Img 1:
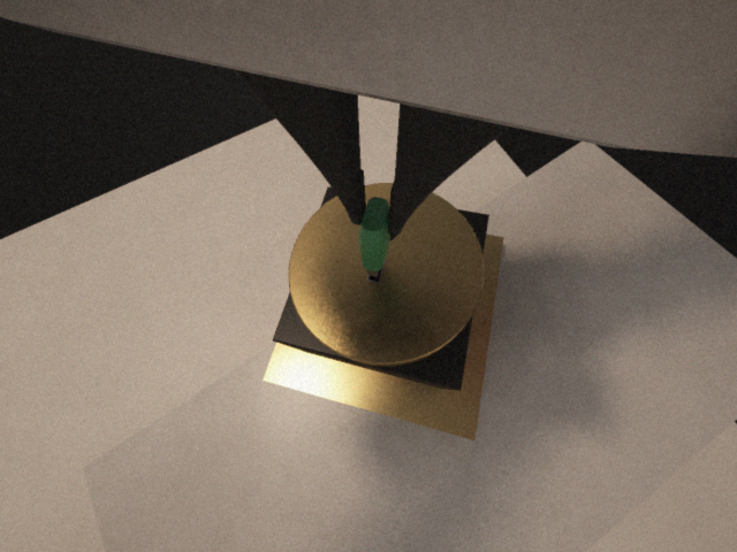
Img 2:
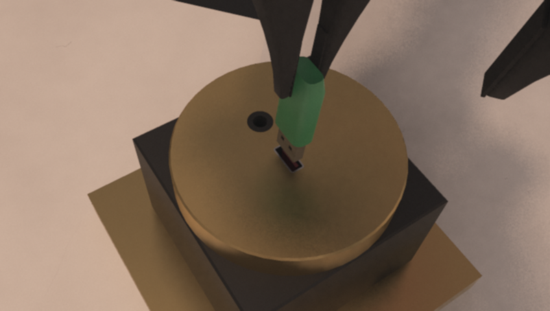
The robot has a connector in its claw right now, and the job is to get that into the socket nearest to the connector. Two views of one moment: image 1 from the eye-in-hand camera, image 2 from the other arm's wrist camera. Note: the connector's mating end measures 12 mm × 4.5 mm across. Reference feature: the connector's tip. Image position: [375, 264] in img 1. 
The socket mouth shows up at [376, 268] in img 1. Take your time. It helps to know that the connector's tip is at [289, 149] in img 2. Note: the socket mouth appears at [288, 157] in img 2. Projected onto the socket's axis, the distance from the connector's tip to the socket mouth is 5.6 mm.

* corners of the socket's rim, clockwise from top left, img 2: [274, 149], [285, 143], [303, 166], [292, 172]
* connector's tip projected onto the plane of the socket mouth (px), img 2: [288, 157]
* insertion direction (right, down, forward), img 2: [-0.04, 0.55, 0.84]

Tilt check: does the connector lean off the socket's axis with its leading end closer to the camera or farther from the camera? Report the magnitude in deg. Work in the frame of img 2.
closer, 3°

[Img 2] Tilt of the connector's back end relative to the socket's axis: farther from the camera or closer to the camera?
farther
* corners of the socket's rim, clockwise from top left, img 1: [374, 256], [384, 258], [378, 282], [368, 279]
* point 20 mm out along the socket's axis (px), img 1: [373, 251]
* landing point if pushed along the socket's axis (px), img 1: [376, 268]

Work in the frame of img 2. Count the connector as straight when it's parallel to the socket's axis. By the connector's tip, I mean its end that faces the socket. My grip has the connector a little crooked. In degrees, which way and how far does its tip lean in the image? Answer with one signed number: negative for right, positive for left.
3°

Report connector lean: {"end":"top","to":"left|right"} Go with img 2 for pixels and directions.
{"end":"top","to":"right"}
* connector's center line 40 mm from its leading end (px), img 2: [305, 78]
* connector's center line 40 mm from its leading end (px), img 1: [375, 220]
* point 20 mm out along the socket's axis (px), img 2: [292, 127]
